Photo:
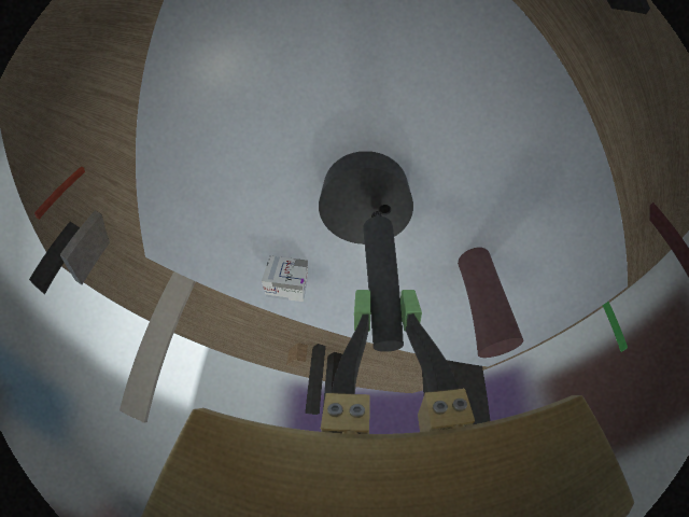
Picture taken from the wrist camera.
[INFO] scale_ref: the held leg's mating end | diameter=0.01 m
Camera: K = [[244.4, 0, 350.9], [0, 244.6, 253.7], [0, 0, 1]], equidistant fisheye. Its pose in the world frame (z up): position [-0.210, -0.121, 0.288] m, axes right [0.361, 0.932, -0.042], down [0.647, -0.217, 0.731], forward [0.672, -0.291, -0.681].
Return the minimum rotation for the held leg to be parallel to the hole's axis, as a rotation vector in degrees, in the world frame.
[2, -1, 0]
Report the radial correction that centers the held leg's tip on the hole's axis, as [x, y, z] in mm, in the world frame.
[0.8, 8.1, 0.0]
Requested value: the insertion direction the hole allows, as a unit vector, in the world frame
[0.00, 0.00, -1.00]
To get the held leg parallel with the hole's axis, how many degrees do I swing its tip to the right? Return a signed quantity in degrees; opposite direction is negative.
2
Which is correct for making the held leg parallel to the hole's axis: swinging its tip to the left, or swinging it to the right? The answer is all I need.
Right
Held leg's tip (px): (376,215)
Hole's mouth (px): (384,209)
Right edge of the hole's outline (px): (390,209)
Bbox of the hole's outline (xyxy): [379, 205, 390, 214]
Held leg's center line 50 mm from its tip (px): (380,254)
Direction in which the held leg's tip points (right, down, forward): [0.01, -0.73, 0.68]
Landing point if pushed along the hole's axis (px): (376,211)
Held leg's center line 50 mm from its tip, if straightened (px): (378,254)
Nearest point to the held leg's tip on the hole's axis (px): (385,213)
